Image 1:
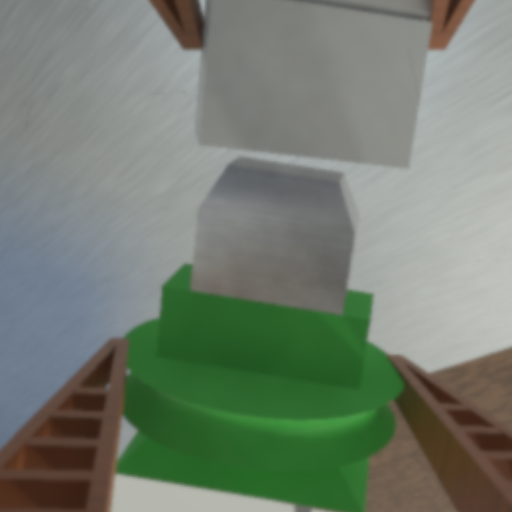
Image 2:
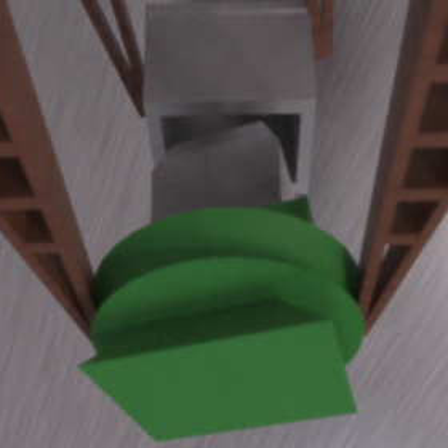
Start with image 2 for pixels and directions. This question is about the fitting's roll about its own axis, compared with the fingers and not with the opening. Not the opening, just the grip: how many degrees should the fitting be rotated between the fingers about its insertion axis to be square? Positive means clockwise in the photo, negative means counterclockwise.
16°
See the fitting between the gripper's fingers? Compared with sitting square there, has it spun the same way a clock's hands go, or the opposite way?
It has spun the opposite way to a clock's hands, by 16°.
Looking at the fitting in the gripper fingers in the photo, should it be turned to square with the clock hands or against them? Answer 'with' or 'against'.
with
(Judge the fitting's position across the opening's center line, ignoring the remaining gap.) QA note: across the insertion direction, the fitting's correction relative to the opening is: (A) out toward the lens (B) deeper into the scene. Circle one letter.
B
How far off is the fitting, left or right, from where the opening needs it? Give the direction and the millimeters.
1.6 mm left
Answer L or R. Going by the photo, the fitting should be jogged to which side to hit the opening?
R
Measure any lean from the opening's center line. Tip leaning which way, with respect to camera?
Toward the camera.
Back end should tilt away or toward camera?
toward
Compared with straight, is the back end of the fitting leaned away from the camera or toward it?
Away from the camera
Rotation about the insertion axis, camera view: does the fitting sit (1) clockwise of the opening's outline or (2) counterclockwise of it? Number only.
2
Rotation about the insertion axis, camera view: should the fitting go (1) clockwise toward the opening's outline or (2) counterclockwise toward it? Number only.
1
